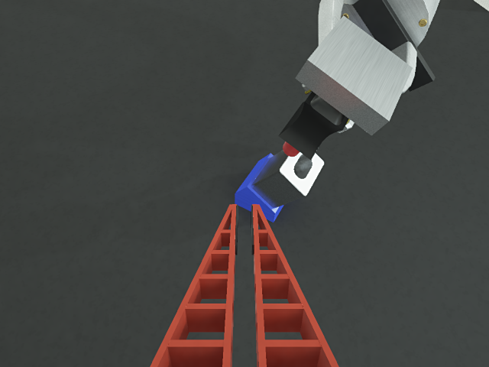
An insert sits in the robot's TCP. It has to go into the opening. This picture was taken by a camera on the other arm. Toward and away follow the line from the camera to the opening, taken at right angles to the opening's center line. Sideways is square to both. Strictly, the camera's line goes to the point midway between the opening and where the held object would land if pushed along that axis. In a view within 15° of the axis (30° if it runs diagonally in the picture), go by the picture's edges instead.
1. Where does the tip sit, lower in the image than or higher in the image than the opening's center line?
higher

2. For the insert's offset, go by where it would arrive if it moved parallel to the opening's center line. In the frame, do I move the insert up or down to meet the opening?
down

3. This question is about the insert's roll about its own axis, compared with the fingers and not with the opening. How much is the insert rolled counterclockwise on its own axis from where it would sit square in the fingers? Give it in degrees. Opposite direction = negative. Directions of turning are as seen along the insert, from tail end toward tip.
0

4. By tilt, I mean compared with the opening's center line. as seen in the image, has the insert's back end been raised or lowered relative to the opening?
it's been raised.

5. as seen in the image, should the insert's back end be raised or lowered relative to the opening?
it should be lowered.

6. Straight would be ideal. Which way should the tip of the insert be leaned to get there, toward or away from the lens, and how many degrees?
Toward the lens, 5°

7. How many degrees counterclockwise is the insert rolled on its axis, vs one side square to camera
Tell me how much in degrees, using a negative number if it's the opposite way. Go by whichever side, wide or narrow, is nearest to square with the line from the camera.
+6

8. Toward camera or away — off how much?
2 mm toward the camera.
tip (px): [293, 145]
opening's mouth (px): [303, 166]
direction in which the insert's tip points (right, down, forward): [-0.33, 0.42, 0.84]
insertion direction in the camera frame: [-0.50, 0.29, 0.82]
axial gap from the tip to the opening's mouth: 4 mm
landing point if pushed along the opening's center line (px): [289, 147]
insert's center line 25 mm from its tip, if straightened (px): [320, 128]
